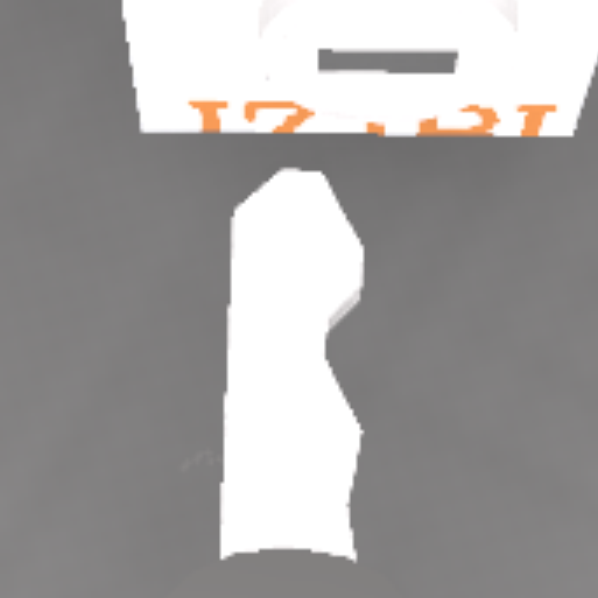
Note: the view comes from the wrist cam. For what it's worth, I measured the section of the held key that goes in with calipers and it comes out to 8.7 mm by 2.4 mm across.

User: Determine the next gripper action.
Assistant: Move the held key 5.6 mm to the right and 2.7 mm nearer to the camera. Then push it straight in.

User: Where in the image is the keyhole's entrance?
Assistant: (387, 61)

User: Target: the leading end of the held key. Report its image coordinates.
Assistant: (300, 179)

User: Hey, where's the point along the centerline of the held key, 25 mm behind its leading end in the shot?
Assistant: (290, 541)

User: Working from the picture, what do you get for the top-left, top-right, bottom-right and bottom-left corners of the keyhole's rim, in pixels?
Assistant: (319, 48), (458, 50), (454, 73), (318, 71)

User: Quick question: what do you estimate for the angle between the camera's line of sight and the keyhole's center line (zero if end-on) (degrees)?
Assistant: 59.1°

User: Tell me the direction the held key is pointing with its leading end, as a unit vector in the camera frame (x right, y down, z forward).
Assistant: [0.03, -0.97, 0.25]

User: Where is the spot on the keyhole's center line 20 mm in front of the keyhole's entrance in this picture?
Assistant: (385, 345)

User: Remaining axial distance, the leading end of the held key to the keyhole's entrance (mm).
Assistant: 7.1 mm

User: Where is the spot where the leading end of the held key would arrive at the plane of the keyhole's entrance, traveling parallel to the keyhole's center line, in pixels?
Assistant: (302, 82)

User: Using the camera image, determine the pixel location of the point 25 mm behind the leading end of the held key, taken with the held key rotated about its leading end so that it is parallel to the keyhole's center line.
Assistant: (293, 541)
